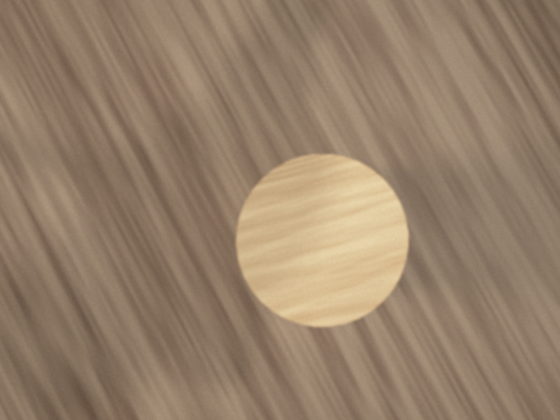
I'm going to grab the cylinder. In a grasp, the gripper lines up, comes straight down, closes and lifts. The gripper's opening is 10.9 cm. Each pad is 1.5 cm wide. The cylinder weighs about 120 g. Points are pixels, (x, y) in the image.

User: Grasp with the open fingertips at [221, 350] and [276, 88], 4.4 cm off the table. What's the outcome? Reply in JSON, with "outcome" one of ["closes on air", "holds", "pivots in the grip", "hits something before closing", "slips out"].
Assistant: {"outcome": "slips out"}
